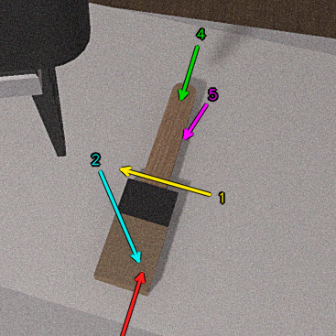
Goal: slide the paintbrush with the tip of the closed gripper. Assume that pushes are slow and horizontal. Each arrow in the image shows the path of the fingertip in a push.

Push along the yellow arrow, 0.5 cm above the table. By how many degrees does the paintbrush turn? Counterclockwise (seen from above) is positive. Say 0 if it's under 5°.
29
